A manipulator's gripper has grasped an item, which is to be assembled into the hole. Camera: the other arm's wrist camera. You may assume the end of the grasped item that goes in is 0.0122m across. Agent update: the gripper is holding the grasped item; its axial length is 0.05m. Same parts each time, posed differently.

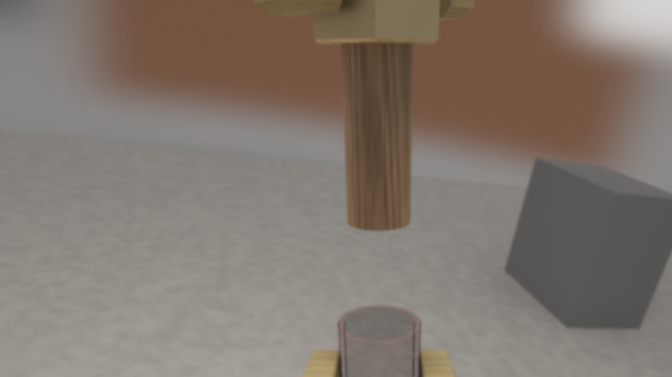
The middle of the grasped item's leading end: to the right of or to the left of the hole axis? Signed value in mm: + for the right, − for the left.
0.0
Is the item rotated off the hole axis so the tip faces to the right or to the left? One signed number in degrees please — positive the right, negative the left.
0
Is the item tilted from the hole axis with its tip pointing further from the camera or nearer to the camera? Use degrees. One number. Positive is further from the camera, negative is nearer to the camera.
0
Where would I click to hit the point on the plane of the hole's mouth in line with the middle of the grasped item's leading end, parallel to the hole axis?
(379, 322)
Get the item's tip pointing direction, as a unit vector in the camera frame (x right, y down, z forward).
[0.00, 0.92, 0.40]

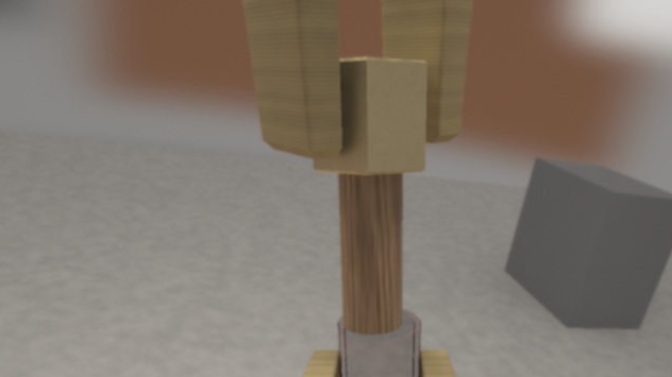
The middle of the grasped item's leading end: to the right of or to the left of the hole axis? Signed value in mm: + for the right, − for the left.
-1.4
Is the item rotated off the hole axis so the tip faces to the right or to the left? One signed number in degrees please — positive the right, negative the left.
0
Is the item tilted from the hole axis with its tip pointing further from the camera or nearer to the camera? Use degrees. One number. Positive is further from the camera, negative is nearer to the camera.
-5
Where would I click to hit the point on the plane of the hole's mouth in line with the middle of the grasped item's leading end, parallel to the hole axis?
(372, 327)
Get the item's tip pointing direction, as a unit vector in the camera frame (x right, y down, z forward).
[0.00, 0.95, 0.31]

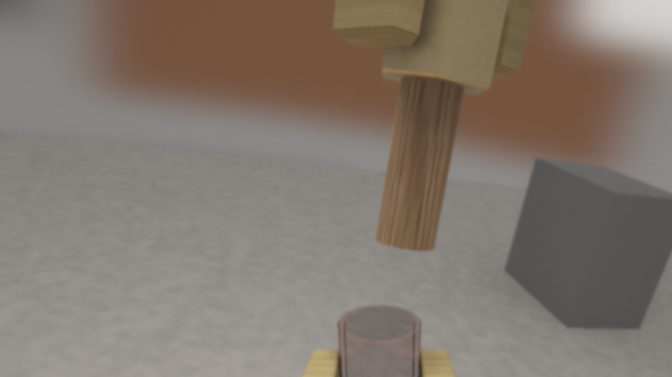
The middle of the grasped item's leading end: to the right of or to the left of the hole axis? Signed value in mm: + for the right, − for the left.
5.3
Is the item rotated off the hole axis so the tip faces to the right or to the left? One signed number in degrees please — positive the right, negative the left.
-9
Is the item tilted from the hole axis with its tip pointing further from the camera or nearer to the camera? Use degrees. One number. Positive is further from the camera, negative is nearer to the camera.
-8
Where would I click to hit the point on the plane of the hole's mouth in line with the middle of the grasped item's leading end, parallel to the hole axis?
(403, 313)
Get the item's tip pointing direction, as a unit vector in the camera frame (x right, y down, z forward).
[-0.16, 0.95, 0.27]

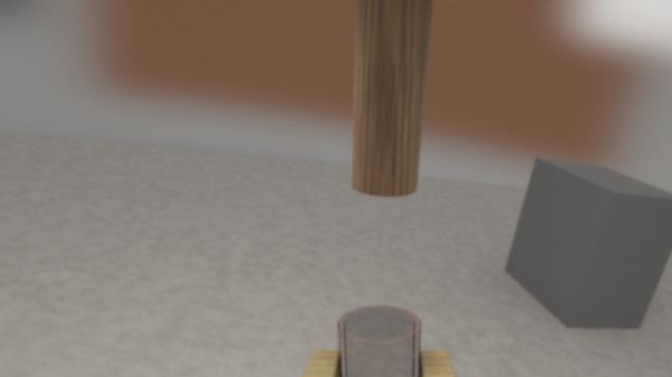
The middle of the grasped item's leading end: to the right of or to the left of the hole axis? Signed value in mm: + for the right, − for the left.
1.1
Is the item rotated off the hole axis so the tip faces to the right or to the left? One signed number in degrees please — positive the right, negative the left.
-4
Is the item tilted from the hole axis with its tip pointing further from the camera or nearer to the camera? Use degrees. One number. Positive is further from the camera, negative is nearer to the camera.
4
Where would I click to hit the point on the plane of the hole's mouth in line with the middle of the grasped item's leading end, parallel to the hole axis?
(384, 325)
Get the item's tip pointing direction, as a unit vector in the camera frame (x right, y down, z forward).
[-0.06, 0.89, 0.46]

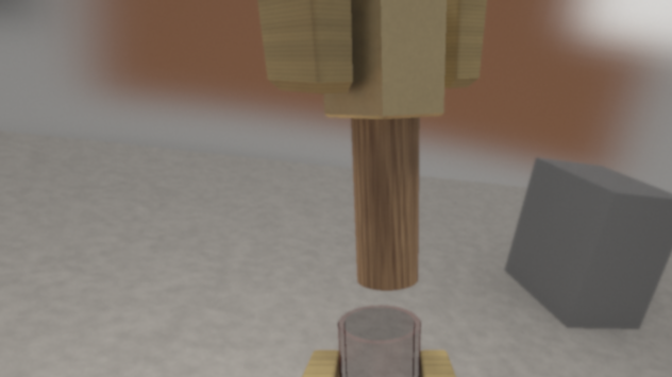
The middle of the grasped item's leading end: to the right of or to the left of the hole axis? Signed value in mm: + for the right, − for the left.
1.7
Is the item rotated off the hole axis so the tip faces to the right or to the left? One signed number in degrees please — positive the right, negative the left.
1
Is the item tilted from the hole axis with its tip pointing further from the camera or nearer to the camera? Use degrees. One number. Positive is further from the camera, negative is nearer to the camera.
-1
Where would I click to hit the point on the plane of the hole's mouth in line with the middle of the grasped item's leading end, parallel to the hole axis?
(387, 327)
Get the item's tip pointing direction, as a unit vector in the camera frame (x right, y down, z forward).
[0.01, 0.93, 0.38]

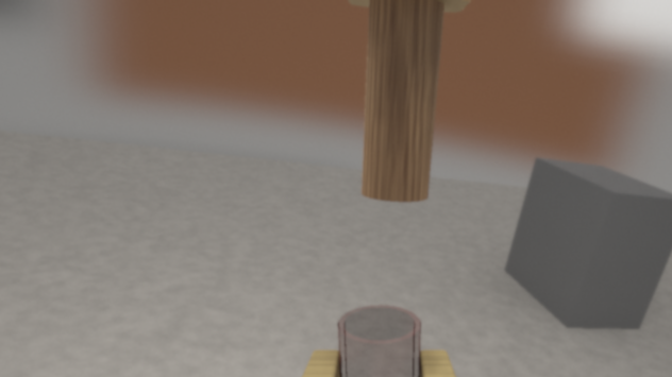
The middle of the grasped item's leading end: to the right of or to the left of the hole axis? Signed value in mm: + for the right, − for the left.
3.1
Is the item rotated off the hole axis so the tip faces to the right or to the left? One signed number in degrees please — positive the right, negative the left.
-3
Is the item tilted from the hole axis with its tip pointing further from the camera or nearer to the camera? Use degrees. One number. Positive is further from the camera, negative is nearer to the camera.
-3
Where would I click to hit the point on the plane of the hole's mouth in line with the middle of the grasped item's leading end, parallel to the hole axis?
(394, 331)
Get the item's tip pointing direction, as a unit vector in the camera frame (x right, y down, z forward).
[-0.06, 0.93, 0.35]

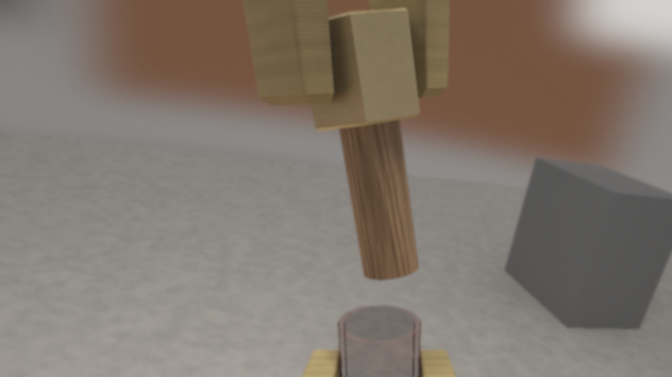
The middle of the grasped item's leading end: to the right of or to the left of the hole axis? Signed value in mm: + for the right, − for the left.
2.5
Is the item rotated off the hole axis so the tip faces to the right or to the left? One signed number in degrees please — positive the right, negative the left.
8
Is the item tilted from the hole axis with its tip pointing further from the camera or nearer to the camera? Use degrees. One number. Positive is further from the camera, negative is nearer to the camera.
-3
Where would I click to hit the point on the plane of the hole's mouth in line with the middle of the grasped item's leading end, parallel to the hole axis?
(390, 305)
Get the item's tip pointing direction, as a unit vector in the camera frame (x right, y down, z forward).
[0.14, 0.93, 0.35]

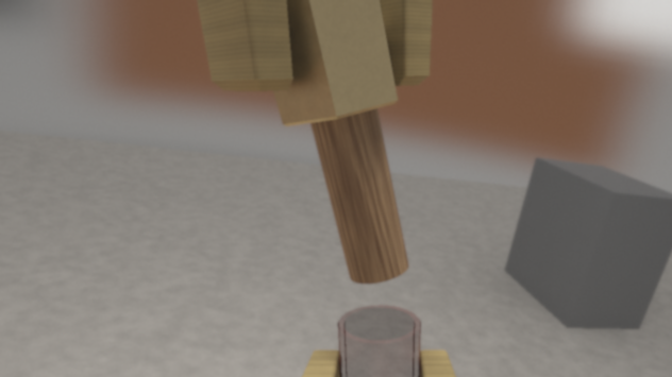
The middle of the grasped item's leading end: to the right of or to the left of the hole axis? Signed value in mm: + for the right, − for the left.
0.0
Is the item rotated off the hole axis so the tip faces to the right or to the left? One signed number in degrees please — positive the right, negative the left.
11
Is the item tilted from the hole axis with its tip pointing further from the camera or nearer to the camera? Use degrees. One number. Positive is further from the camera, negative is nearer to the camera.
1
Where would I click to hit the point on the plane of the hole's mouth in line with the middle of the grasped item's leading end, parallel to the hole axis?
(379, 322)
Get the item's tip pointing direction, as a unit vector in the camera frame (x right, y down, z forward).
[0.20, 0.89, 0.41]
